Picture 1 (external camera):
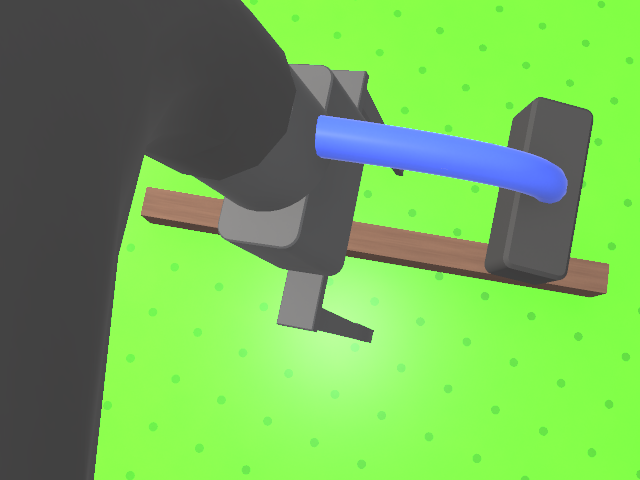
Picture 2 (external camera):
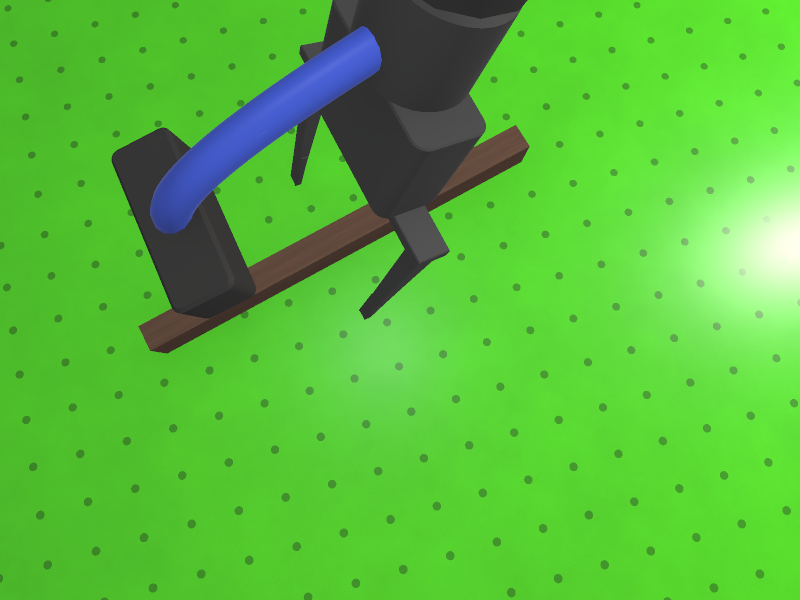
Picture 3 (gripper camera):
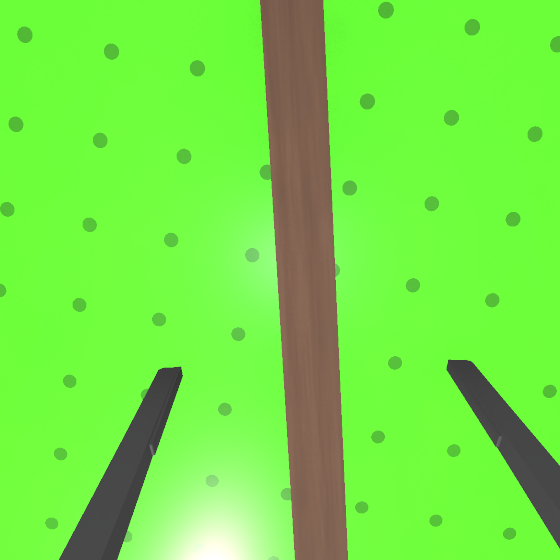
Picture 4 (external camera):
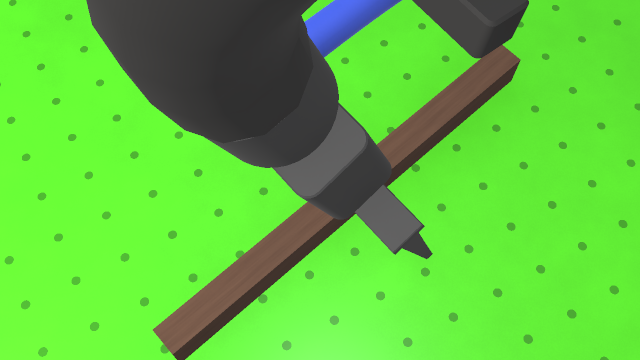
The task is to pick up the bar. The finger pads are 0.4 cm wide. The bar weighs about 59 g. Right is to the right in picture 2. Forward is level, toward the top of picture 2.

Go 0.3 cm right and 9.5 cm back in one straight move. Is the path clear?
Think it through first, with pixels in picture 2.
Path of the gripper's tip: [329, 245] to [331, 396]
Height above the table: 0.4 cm to 0.4 cm
After 4.6 cm, a finger hits the bar at [305, 238].
Answer: No
